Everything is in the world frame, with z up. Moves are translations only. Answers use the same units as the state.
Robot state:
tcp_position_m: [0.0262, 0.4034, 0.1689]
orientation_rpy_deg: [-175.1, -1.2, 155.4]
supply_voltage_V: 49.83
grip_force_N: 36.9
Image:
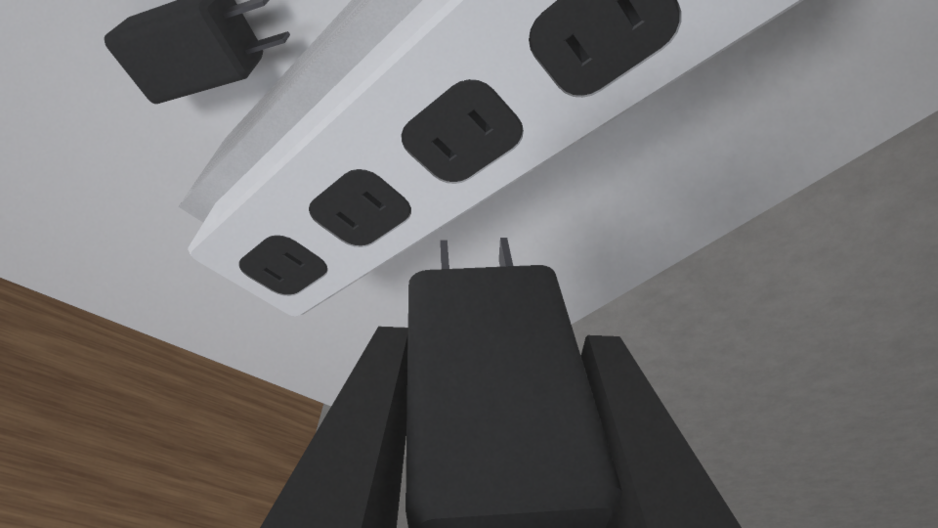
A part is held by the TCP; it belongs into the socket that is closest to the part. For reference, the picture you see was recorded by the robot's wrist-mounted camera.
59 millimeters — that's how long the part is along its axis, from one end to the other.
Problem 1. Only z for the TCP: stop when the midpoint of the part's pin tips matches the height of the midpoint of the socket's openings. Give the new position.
[0.0262, 0.4034, 0.1313]
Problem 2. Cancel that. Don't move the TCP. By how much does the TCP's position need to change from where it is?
[0.0000, 0.0000, 0.0000]
